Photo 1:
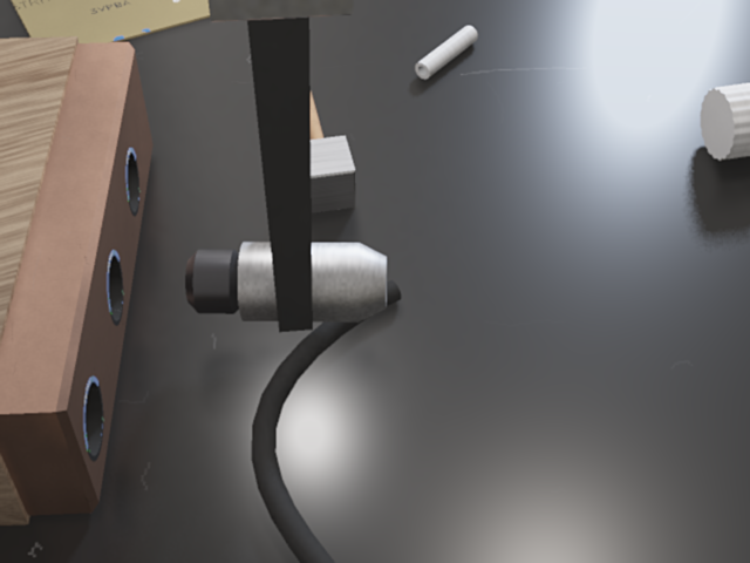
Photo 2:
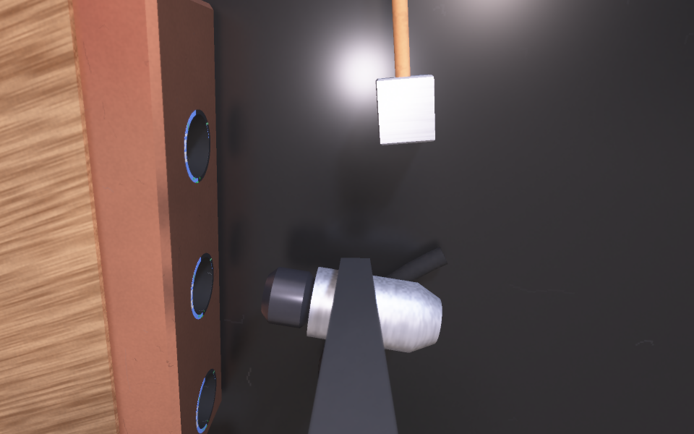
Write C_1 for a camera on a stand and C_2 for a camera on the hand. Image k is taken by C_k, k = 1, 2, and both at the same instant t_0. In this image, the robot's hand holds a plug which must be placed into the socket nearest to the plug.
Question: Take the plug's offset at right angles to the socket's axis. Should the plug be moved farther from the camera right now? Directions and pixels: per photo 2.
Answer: Yes

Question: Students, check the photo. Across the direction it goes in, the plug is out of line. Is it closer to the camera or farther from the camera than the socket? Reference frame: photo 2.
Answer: Closer

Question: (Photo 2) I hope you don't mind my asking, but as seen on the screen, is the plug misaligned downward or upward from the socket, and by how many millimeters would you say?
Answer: Downward, 1 mm

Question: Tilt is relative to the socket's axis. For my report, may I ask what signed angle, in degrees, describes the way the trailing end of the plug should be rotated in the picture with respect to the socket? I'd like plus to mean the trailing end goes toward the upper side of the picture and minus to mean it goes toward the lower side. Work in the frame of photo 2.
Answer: +4°

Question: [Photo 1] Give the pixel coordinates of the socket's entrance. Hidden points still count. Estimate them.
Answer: [115, 287]

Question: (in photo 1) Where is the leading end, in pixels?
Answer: [189, 281]

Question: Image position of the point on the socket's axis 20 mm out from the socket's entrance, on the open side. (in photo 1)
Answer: [193, 285]

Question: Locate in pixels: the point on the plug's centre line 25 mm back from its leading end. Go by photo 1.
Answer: [286, 282]

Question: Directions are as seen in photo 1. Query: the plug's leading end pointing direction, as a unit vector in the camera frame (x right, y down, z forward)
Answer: [-1.00, -0.01, 0.03]

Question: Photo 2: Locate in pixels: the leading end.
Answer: [266, 293]

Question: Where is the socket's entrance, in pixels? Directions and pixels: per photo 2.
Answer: [202, 285]

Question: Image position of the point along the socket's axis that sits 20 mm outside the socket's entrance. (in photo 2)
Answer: [269, 291]

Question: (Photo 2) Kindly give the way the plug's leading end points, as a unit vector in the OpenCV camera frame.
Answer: [-0.99, -0.16, 0.01]

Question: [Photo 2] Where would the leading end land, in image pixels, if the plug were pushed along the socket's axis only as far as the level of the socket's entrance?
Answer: [201, 288]

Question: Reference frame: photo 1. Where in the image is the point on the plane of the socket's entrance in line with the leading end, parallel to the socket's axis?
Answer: [114, 284]

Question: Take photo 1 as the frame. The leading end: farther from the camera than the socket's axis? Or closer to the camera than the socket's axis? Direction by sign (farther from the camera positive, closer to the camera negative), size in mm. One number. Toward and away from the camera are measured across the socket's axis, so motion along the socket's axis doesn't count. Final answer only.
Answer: -1

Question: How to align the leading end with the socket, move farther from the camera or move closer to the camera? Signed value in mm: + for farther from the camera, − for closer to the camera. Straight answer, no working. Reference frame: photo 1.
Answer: 1
